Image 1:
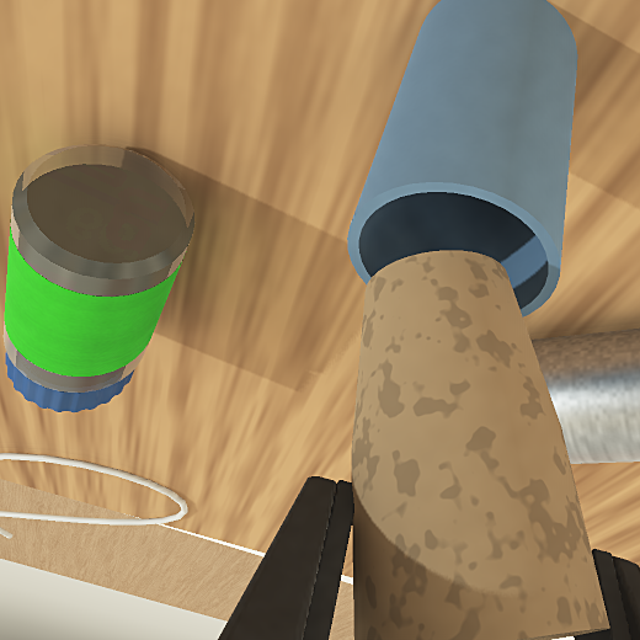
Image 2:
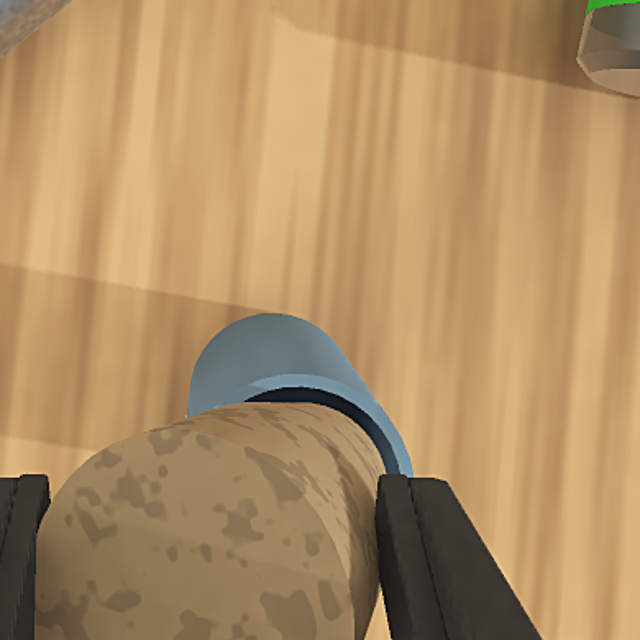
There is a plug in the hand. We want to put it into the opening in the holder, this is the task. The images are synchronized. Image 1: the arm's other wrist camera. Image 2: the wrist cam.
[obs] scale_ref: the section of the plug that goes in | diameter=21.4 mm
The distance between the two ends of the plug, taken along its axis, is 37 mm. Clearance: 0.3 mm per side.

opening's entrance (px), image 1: (452, 262)
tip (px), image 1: (437, 288)
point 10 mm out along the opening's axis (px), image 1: (437, 332)
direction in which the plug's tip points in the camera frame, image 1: [-0.13, -0.86, 0.49]
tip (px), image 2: (307, 485)
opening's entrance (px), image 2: (297, 492)
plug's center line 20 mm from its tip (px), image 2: (252, 539)
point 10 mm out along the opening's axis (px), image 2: (306, 529)
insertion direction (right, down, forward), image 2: [0.00, 0.02, 1.00]
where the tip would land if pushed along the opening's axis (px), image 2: (304, 476)
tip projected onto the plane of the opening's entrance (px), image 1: (441, 269)
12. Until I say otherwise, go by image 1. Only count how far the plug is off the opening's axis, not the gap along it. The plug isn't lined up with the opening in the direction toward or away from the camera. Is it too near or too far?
Too far
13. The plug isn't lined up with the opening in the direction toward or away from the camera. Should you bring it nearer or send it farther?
Nearer
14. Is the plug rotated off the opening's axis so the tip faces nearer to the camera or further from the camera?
nearer
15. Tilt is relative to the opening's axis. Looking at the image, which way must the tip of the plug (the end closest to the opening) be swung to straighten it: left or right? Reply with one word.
right
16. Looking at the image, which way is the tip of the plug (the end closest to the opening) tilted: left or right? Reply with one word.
left
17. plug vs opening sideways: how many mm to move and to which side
1.1 mm, right
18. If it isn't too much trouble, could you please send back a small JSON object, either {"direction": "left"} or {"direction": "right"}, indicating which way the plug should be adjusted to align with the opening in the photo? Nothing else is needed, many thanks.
{"direction": "right"}
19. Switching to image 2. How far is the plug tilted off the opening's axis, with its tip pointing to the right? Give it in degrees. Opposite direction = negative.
16.3
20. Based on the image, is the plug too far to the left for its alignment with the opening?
No
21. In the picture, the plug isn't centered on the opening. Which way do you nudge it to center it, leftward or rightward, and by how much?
Leftward, 1.3 mm
